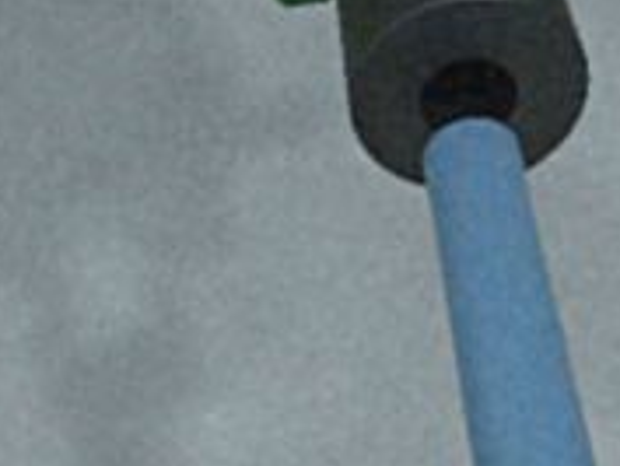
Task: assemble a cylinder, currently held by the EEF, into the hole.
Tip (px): (470, 157)
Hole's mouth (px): (468, 99)
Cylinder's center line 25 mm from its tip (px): (524, 421)
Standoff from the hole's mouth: 5 mm
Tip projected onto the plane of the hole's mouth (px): (461, 115)
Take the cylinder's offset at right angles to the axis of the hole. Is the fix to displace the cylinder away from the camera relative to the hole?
No
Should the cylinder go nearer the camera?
Yes
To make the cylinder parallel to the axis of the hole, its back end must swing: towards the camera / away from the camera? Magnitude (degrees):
Towards, 2°
